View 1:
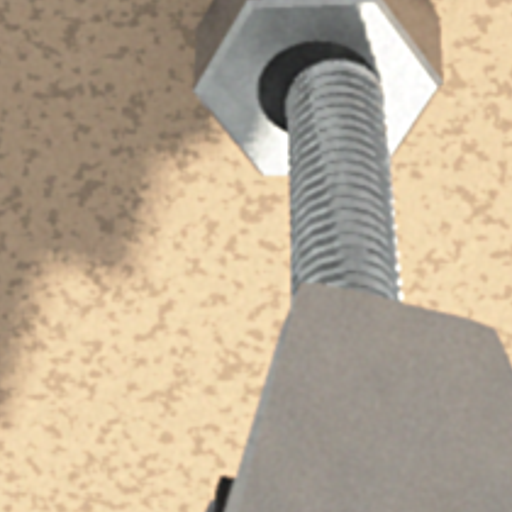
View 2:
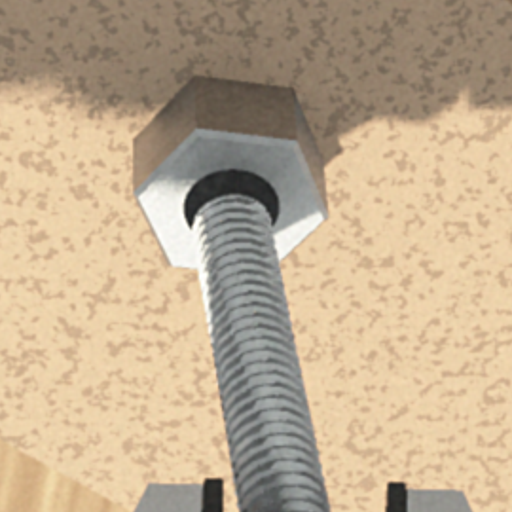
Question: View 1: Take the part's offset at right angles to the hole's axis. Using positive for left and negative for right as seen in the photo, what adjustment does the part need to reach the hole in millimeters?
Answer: +1 mm

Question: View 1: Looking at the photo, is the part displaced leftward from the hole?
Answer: No

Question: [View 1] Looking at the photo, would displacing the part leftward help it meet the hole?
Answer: Yes

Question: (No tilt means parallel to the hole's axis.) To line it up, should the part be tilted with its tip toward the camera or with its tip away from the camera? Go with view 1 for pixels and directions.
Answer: Tilt it 5° with its tip toward the camera.

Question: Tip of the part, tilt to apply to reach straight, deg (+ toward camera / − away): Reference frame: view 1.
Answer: 5°

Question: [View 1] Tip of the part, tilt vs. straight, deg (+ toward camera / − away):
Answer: -5°
